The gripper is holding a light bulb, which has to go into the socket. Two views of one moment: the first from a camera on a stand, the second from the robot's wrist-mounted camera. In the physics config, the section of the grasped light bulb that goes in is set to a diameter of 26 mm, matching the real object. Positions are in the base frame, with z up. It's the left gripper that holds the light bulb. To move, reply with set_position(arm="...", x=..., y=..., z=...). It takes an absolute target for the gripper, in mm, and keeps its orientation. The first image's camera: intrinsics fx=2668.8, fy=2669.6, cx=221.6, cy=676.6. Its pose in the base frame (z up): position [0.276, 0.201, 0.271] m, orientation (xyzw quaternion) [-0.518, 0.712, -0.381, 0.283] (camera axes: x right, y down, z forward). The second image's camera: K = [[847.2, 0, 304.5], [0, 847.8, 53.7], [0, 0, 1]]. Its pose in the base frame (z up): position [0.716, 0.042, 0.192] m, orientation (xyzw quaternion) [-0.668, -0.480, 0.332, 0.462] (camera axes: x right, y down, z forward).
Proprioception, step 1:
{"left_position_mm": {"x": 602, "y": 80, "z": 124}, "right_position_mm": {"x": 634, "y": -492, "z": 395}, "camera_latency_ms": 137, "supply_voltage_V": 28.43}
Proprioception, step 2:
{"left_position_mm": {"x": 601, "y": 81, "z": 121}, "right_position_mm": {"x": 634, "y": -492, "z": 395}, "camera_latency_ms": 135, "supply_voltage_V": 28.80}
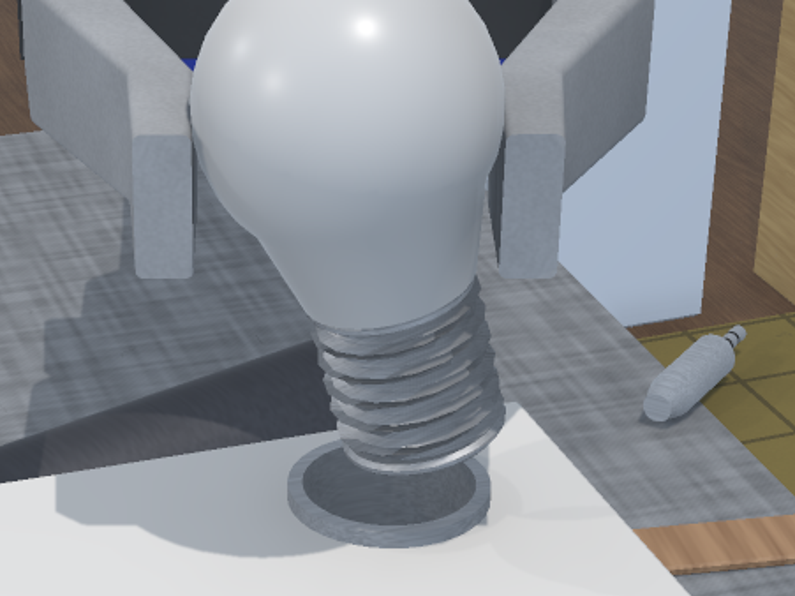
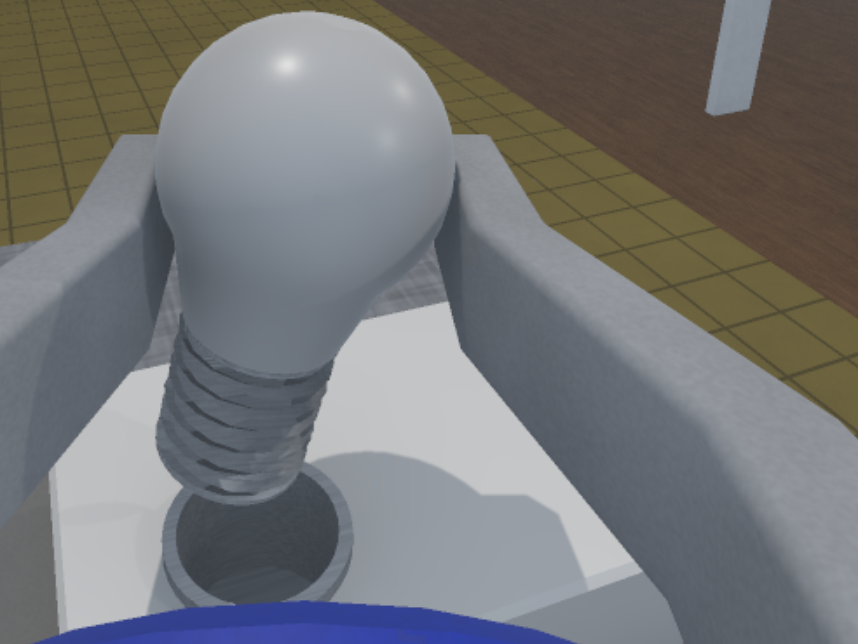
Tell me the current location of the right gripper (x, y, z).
{"x": 634, "y": -492, "z": 395}
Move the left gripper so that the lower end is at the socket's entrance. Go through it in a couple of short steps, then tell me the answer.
Now at {"x": 601, "y": 81, "z": 121}
Move by {"x": 7, "y": 3, "z": -12}
x: 601 + 7 = 608
y: 81 + 3 = 84
z: 121 - 12 = 109
Final answer: set_position(arm="left", x=608, y=84, z=109)
